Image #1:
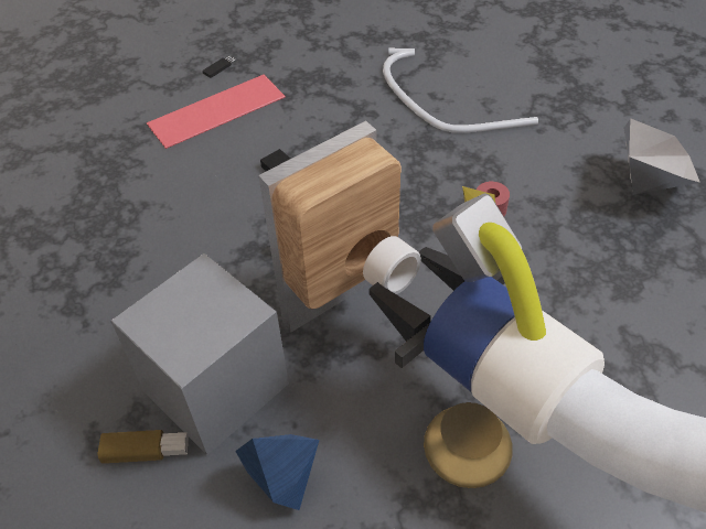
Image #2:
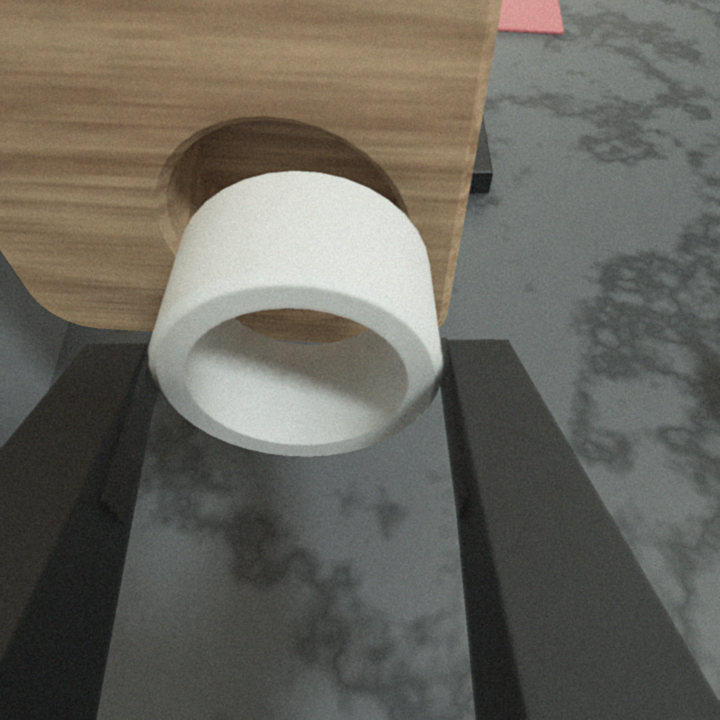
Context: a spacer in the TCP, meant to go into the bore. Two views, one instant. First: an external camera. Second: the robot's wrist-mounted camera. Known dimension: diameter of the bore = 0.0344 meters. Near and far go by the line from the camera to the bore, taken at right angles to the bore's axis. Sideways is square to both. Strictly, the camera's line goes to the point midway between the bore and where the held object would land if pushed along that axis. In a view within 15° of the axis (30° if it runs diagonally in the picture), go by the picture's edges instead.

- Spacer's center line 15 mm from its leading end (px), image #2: (299, 369)
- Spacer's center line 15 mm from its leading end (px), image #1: (399, 272)
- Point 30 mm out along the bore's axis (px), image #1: (398, 283)
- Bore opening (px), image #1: (368, 253)
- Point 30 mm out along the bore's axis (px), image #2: (239, 413)
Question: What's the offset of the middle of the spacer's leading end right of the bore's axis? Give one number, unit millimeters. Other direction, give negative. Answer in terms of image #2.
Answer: +4
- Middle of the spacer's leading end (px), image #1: (382, 259)
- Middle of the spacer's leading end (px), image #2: (305, 282)
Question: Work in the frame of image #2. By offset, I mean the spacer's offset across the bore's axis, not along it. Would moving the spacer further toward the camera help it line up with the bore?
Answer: No
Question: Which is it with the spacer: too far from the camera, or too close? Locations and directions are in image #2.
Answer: Too close to the camera, 1 mm.
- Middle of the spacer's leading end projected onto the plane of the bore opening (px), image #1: (373, 250)
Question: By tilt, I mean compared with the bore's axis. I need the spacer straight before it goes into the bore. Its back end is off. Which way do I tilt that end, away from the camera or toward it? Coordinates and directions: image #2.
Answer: Away from the camera.
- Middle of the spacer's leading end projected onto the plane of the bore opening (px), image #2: (314, 237)
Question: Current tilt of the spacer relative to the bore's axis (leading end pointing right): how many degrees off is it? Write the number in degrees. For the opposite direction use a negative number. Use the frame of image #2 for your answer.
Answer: -5
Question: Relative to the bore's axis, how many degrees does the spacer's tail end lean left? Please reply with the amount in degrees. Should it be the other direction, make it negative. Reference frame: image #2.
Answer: -5
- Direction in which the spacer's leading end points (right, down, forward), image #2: [-0.01, -0.77, 0.64]
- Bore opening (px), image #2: (284, 236)
